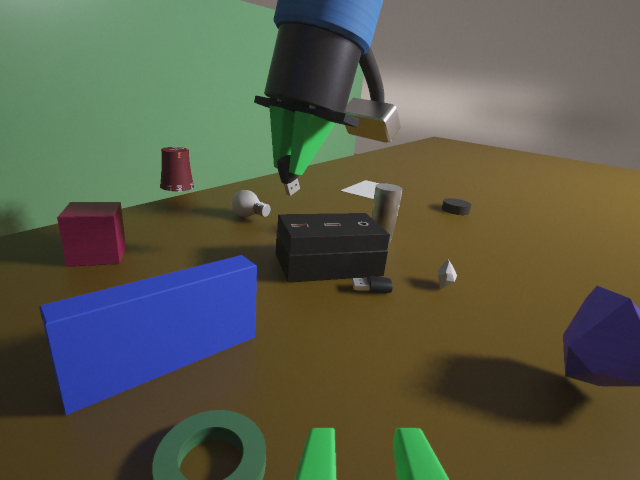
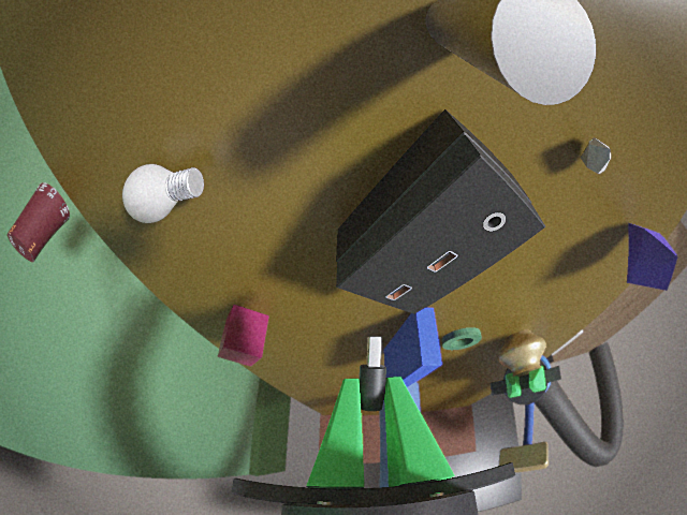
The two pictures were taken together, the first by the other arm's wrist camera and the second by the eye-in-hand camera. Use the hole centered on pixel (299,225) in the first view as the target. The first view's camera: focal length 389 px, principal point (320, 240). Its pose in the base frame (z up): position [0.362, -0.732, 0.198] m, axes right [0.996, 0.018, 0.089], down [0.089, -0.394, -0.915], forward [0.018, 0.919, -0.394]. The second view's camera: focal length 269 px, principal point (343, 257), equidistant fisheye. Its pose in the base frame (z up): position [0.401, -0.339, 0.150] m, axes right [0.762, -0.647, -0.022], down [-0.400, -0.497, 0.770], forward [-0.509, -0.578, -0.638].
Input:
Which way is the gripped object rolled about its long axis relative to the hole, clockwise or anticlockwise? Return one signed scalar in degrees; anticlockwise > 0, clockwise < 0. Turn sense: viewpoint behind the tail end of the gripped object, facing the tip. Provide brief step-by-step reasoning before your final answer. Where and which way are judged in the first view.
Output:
Across its tip, its midline runs from (288, 195) to (298, 188)
Matched to the hole, that would run from (286, 194) to (300, 189)
So it's rolled about 32° anticlockwise
Answer: 32
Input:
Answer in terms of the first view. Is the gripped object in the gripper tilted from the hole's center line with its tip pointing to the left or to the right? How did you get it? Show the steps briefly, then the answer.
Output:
Tip at (293, 191)
20 mm back along its center line: (287, 170)
If it were straight, that would be at (295, 167)
The difference has a component of 7.0 px to the left
At about 1.27 px/mm, that's 7.0 / 1.27 = 5.5 mm
Its tail end leans asin(5.5 / 20) = 16° that way, so its tip points to the right
Answer: right
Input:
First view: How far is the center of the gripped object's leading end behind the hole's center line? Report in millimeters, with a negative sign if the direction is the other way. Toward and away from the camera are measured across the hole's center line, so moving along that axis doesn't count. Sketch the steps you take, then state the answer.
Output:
The first view: tip at (293, 191), hole at (299, 225)
The second view: tip at (374, 337), hole at (398, 292)
Let g be the gap along the axis, d the offset away from the first view's camera, and s the offset to the right in the first view
s ≈ -7.0 mm
In the first view it looks 26.8 mm out along the axis: 0.93 g + 0.36 d = 26.8
In the second view it looks 17.3 mm out along the axis: 0.85 g - 0.45 d - 0.26 s = 17.3
Solving: g = 24.3 mm, d = 11.6 mm
Answer: 11.6
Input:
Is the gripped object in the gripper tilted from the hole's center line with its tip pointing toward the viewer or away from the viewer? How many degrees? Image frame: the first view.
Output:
15° away
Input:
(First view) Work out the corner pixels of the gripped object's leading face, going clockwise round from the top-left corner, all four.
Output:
(286, 195), (296, 187), (300, 188), (290, 196)
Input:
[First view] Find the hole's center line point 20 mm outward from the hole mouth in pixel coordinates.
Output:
(301, 201)
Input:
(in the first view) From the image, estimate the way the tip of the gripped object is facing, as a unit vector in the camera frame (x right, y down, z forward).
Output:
[0.18, 0.77, 0.61]
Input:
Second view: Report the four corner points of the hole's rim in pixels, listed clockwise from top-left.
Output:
(386, 297), (403, 285), (411, 288), (394, 299)
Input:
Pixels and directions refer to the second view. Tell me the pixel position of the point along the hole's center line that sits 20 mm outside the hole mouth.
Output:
(402, 331)
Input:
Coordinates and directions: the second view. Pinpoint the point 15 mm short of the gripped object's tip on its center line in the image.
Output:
(372, 372)
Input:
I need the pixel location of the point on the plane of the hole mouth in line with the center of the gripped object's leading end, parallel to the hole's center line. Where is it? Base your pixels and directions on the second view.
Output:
(372, 288)
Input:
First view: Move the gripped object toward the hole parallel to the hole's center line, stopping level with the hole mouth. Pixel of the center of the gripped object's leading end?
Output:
(291, 219)
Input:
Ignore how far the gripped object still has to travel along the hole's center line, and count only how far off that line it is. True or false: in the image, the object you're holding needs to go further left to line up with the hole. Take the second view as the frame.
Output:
False
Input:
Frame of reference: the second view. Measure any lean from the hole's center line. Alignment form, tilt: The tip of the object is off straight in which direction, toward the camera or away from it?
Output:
The tip is off straight by 21° toward the camera.
